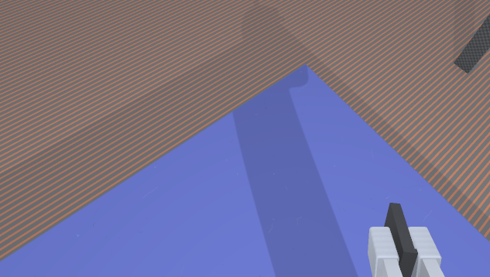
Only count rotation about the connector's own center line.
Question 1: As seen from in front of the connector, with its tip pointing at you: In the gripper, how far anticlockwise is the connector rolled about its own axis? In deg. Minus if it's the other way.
6
